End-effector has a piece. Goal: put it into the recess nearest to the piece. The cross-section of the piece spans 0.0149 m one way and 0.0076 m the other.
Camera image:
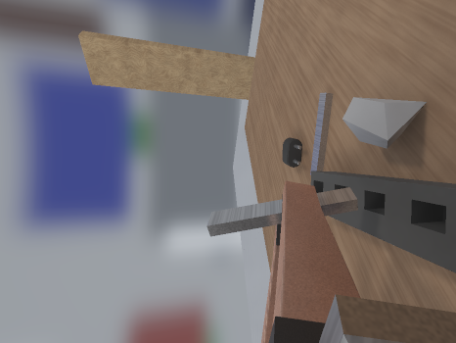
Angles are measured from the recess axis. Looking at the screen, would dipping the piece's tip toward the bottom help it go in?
Yes
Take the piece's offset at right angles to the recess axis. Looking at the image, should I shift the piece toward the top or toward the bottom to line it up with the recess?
Shift it toward the bottom of the image.
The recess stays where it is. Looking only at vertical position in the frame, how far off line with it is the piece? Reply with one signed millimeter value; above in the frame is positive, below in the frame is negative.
+3 mm
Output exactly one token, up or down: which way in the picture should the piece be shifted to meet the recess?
down
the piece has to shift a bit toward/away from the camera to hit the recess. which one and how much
toward, 3 mm
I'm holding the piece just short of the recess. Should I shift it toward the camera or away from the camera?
I should shift it toward the camera.
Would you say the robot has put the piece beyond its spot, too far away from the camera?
Yes
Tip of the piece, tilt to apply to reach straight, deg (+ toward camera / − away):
-20°
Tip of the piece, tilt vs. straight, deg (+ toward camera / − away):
20°
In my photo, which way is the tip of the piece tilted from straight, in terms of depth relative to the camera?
Toward the camera
